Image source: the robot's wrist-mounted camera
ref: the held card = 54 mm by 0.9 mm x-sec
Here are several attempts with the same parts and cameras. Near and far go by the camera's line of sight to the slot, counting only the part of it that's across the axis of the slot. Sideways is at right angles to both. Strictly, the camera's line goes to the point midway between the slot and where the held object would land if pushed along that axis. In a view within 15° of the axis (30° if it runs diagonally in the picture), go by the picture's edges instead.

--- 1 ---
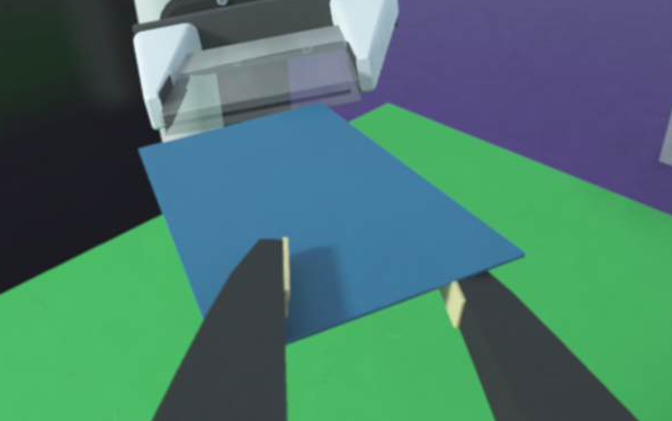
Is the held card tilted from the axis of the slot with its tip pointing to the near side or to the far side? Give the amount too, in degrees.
Far side, 4 deg
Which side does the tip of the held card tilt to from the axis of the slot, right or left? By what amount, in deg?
Left, 20 deg
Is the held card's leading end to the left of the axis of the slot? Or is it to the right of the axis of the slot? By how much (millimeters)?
Left, 7 mm
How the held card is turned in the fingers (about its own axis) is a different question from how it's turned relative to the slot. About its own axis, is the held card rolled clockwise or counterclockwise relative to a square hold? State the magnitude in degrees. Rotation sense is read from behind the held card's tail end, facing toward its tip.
Counterclockwise, 12 deg
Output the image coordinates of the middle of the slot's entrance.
(260, 108)
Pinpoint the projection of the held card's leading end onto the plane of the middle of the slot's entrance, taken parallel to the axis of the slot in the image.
(235, 113)

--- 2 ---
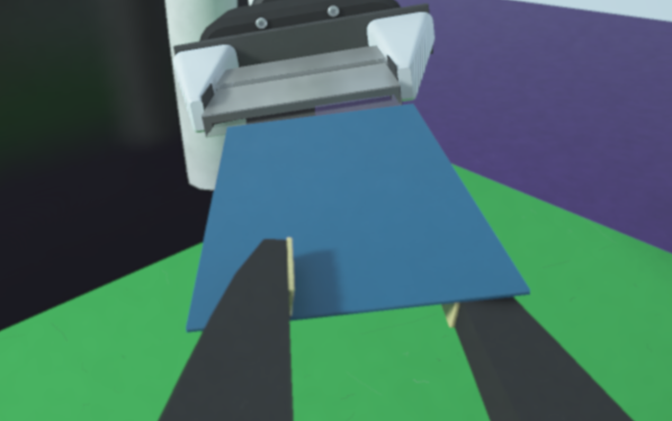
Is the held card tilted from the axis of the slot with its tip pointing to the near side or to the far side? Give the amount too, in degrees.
Near side, 5 deg
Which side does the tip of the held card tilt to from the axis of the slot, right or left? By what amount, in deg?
Left, 2 deg
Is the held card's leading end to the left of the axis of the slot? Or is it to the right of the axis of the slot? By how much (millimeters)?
Right, 5 mm
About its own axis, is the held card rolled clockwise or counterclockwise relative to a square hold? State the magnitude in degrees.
Counterclockwise, 12 deg
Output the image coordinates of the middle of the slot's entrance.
(301, 112)
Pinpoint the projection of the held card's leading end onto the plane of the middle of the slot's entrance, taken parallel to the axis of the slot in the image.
(319, 110)

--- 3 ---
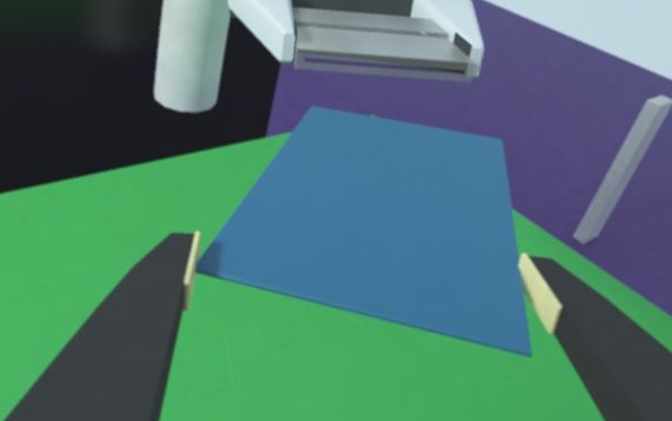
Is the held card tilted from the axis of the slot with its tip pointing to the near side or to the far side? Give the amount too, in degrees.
Far side, 9 deg
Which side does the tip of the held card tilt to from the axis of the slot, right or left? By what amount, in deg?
Right, 14 deg
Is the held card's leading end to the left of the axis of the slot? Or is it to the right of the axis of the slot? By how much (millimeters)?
Left, 4 mm
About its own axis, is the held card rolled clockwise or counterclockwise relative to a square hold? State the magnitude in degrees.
0 deg
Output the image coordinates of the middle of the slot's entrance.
(385, 66)
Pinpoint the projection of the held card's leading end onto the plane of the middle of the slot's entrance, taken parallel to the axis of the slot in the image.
(382, 84)

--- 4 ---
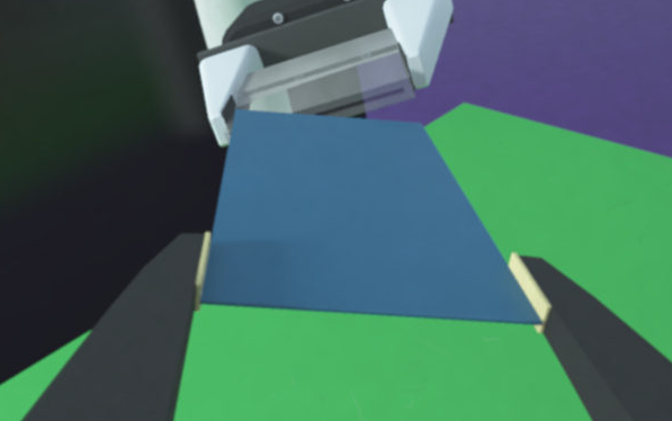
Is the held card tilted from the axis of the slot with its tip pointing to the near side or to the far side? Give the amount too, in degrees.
Near side, 1 deg
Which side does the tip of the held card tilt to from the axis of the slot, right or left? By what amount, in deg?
Left, 5 deg
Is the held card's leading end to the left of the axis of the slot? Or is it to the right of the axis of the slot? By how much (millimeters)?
Right, 3 mm
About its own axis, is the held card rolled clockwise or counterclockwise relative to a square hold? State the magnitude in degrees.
0 deg
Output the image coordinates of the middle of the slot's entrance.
(317, 115)
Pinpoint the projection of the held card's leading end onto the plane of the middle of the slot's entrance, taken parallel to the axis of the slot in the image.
(329, 106)

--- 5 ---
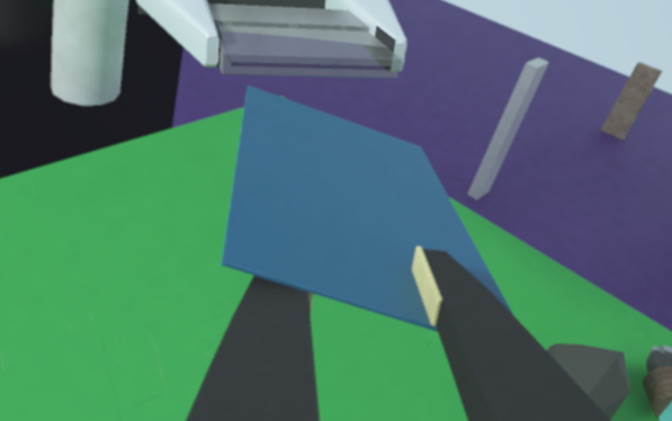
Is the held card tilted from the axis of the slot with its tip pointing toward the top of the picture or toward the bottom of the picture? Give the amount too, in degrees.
Down, 2 deg
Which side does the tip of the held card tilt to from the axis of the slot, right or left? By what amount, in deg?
Right, 10 deg
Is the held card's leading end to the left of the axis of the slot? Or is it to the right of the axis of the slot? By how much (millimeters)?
0 mm
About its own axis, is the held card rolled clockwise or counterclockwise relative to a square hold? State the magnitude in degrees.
Clockwise, 16 deg
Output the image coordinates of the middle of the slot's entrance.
(313, 66)
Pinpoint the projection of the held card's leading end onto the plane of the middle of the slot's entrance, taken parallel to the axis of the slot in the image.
(311, 82)

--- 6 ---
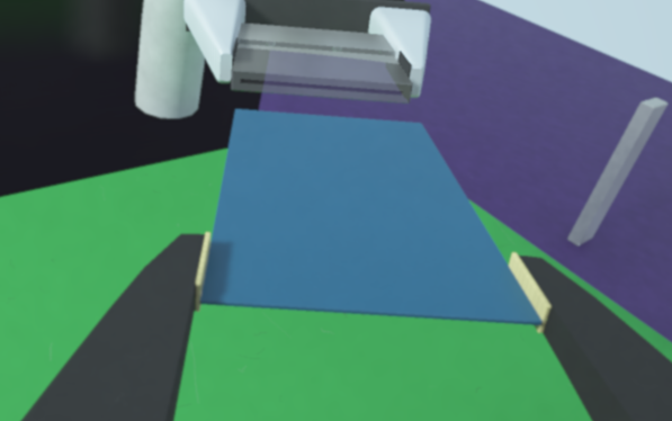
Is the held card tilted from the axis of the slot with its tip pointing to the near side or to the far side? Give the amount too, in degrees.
0 deg
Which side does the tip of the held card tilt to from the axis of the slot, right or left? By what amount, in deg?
0 deg
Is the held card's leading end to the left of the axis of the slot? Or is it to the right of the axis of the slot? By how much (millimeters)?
0 mm
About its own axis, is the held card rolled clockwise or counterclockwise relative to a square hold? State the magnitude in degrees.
0 deg
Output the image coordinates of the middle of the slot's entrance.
(322, 87)
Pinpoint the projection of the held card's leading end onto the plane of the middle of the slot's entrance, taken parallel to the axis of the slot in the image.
(322, 87)

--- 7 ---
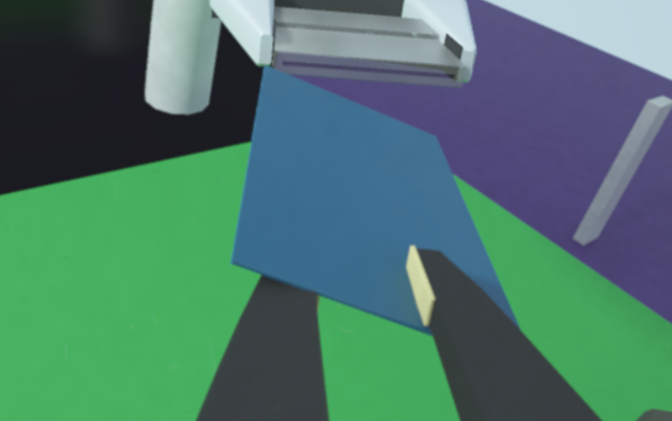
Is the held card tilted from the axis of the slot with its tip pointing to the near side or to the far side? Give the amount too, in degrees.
Near side, 3 deg
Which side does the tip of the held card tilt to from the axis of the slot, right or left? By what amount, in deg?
Right, 4 deg
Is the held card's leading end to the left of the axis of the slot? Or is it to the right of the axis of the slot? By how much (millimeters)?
Left, 9 mm
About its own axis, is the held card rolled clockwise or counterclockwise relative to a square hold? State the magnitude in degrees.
Clockwise, 19 deg
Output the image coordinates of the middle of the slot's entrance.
(369, 70)
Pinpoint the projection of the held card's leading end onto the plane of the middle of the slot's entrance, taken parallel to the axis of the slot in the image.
(345, 82)

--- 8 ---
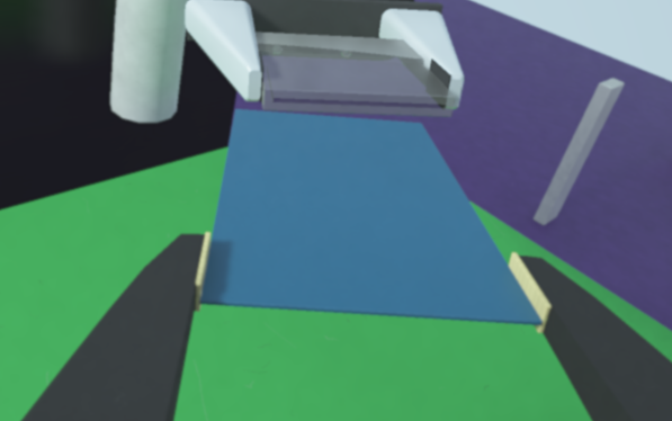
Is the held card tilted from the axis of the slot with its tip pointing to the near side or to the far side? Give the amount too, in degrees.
Far side, 3 deg
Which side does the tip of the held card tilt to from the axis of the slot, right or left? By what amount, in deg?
Right, 3 deg
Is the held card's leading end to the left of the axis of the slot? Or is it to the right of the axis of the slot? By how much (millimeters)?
Left, 10 mm
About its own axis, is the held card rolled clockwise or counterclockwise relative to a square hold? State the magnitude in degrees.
0 deg
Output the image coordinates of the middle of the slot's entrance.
(360, 103)
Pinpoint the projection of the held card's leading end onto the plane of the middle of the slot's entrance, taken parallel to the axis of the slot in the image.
(322, 102)
